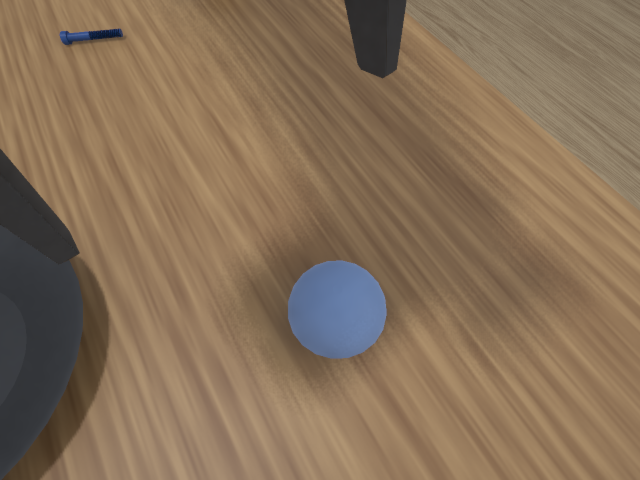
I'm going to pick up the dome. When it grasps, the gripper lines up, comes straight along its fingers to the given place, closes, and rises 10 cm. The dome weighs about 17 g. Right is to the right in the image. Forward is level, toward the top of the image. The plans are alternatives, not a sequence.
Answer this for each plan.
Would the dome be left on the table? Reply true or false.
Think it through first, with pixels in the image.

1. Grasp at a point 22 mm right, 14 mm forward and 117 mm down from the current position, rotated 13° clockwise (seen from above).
Open fingertips: (250, 325) and (403, 257)
Their height above the table: 3 mm
Way in: clear.
The fingers overlap it by 19 mm from their tips.
Width at the pads: 45 mm
Once gripped, the pads press on it about 15° from head-on.
Weight: about 17 g
Center of mass: (337, 302)
The pads can hold that.
Answer: false

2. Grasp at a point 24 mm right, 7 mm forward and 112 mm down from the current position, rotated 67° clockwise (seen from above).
Open fingertips: (260, 263) and (417, 342)
Their height above the table: 8 mm
Way in: clear.
The fingers overlap it by 16 mm from their tips.
Width at the pads: 44 mm
Once gripped, the pads press on it about 20° from head-on.
Weight: about 17 g
Center of mass: (337, 302)
The pads can hold that.
Answer: false
